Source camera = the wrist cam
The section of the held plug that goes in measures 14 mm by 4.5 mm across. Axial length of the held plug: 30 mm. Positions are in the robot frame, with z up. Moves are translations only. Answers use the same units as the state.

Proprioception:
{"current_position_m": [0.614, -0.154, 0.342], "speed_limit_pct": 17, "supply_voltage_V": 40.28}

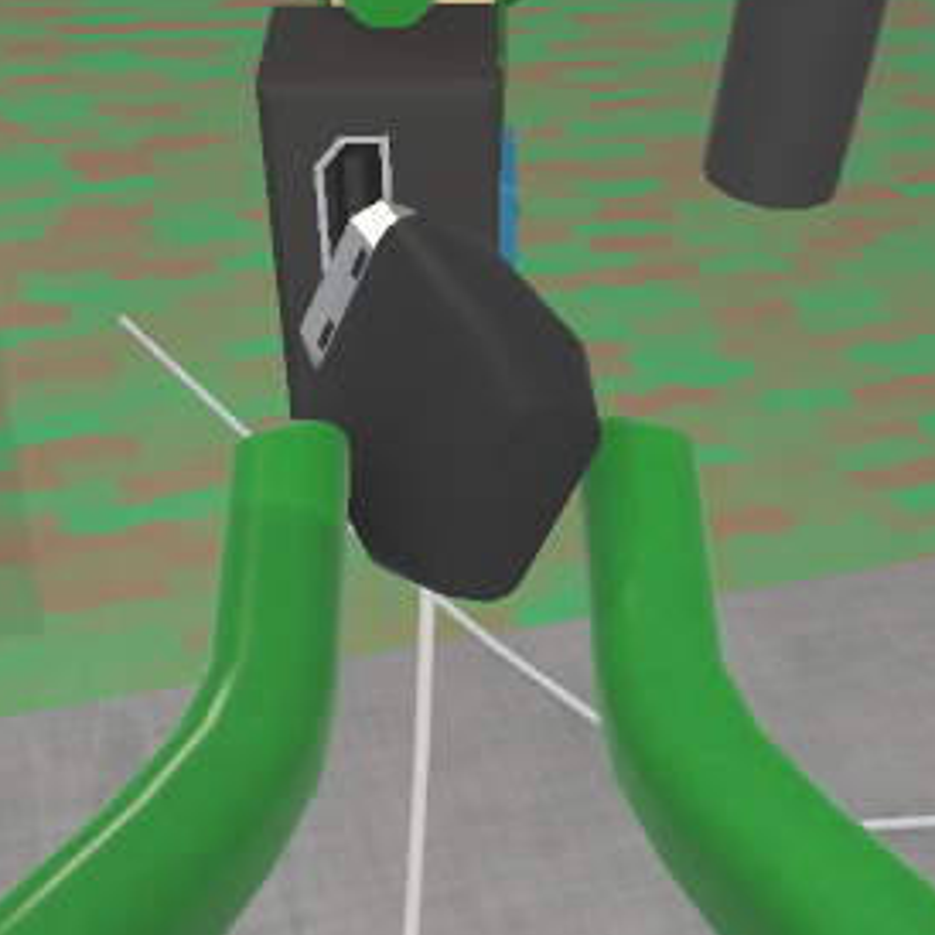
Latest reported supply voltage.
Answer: 40.28 V
